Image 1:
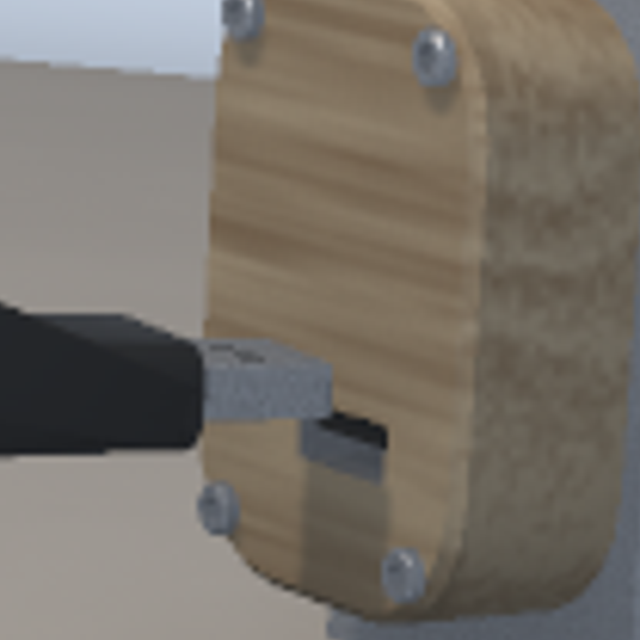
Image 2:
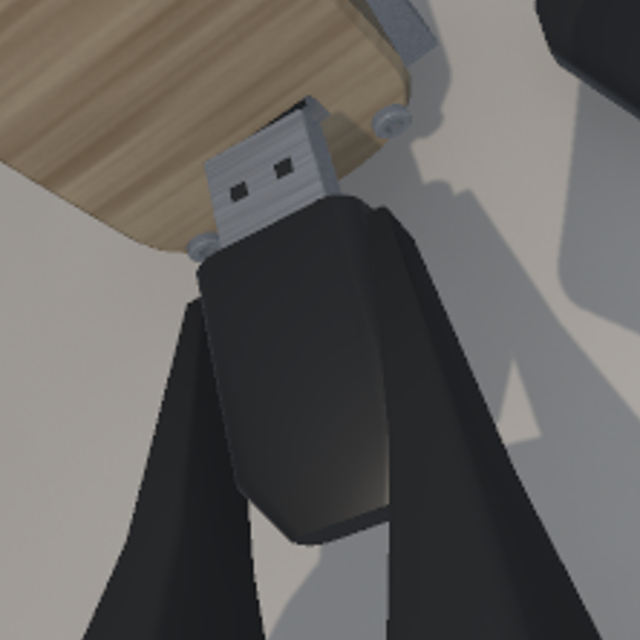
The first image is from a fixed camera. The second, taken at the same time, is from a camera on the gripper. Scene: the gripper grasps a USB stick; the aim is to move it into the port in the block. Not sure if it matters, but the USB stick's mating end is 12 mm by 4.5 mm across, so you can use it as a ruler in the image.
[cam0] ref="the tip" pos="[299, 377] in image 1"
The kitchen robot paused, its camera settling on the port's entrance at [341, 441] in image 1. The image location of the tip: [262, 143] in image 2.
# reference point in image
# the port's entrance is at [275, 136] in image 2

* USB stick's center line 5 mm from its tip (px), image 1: [241, 378]
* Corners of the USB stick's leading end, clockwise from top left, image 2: [202, 161], [299, 106], [322, 125], [226, 178]
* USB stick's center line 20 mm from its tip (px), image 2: [304, 315]
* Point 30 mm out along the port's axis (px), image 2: [375, 367]
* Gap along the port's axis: 4.5 mm
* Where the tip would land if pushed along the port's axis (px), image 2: [249, 112]
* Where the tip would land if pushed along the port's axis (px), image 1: [347, 375]
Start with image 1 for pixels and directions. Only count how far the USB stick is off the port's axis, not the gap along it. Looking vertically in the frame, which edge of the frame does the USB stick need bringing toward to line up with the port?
The bottom edge
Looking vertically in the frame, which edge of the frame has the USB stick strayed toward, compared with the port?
The top edge
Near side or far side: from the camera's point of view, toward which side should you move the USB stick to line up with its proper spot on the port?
Far side
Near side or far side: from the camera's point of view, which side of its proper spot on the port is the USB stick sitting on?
Near side
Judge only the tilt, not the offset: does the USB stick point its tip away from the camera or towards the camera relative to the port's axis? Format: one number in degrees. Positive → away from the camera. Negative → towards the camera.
-7
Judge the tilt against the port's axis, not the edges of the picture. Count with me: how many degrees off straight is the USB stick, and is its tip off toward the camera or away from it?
7 degrees, toward the camera.
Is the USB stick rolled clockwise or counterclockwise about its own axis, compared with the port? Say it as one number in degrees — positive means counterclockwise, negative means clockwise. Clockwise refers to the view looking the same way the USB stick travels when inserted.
0
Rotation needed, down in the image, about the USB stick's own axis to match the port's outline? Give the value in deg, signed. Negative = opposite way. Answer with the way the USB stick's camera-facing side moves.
0
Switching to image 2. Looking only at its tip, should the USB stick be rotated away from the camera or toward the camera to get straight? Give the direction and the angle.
Away from the camera, 3°
